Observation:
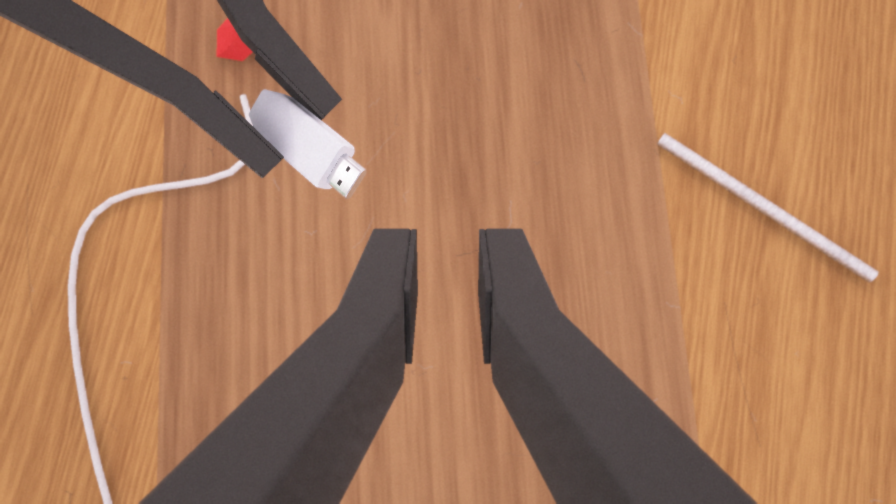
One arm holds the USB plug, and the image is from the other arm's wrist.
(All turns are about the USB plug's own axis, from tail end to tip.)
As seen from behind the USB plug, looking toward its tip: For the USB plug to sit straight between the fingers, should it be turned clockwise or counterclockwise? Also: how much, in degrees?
counterclockwise, 22.2°
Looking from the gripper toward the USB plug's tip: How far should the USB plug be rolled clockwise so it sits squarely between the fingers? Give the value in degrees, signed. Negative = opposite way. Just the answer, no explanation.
-22.2
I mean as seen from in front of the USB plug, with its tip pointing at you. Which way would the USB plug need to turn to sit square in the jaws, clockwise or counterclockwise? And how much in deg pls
clockwise, 22.2°
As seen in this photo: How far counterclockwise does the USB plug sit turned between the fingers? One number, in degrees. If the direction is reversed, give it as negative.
22.2
